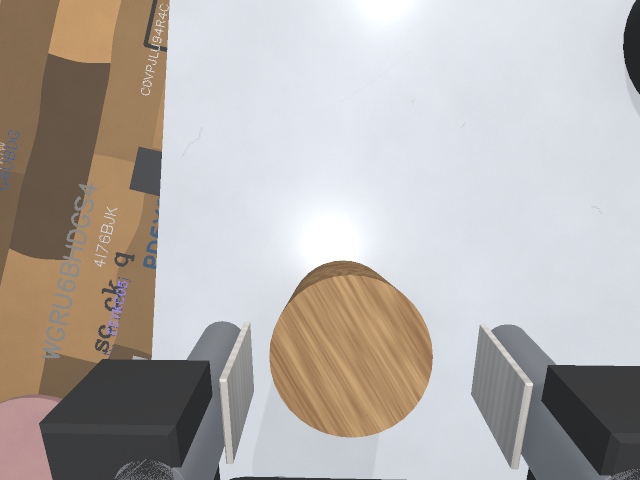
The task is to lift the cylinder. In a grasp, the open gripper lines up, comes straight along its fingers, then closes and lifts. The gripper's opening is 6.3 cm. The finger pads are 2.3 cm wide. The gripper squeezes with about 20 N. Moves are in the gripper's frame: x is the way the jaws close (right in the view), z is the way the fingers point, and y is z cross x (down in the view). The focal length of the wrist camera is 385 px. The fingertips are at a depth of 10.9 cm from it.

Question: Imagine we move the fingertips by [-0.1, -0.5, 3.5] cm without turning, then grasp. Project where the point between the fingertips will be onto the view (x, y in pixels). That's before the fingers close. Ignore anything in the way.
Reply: [351, 293]

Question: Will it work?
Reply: Yes

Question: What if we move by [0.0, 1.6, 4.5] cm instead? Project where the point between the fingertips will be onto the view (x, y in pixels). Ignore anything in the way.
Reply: [352, 329]

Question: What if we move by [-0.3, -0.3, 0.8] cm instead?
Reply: [351, 332]

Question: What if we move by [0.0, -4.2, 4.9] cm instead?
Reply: [355, 186]

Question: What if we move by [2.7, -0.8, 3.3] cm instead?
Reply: [431, 288]
